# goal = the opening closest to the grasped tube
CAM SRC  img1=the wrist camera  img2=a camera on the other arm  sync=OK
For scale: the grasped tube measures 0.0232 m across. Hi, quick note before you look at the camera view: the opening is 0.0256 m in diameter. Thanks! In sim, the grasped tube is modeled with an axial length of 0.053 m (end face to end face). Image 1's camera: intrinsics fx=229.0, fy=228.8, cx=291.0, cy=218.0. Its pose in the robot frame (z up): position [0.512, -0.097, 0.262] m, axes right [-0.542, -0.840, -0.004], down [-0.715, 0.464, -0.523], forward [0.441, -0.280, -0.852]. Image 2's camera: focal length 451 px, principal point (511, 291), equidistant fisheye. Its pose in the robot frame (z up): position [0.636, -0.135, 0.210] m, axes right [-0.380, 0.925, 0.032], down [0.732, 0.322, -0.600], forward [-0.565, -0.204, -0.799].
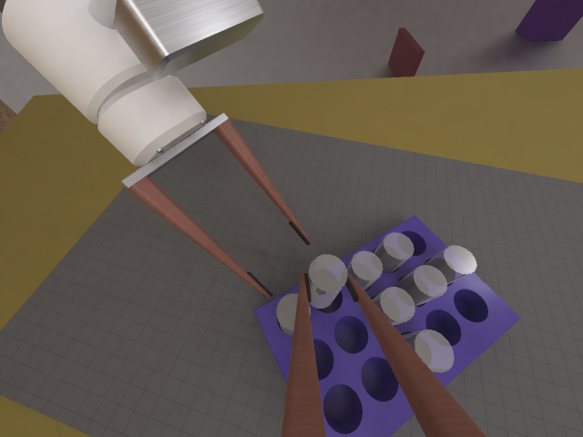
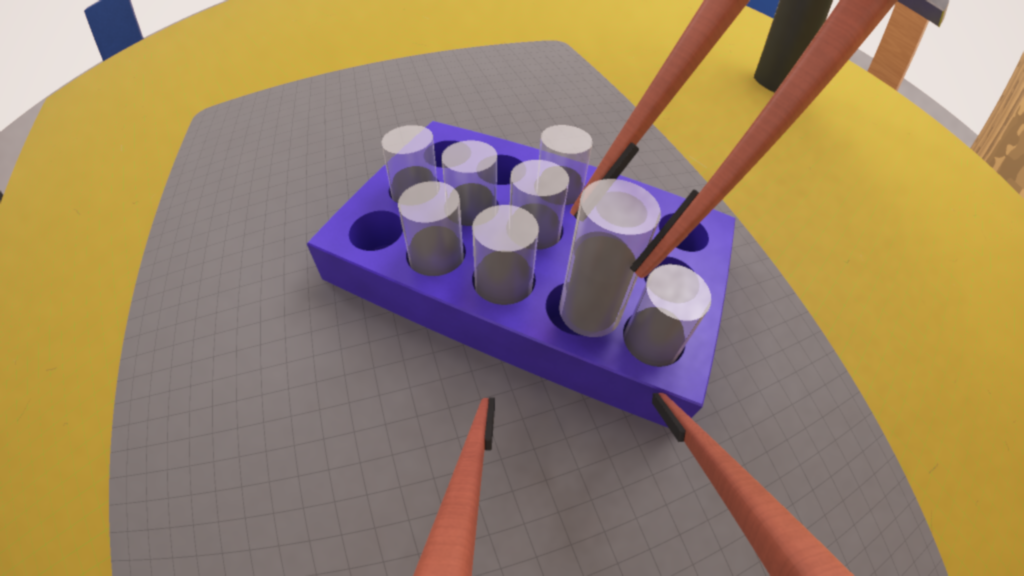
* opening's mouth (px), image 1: (326, 296)
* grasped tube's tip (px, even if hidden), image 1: (319, 293)
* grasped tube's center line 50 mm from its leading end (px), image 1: (327, 273)
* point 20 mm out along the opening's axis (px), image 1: (330, 290)
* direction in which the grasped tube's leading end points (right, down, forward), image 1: [0.00, 0.52, 0.85]
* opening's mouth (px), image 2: (578, 307)
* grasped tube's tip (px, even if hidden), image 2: (590, 311)
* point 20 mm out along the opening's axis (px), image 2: (586, 274)
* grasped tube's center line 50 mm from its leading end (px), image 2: (619, 211)
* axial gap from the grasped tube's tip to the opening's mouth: 5.9 mm
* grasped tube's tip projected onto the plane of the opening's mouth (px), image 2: (587, 320)
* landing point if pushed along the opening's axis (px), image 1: (318, 295)
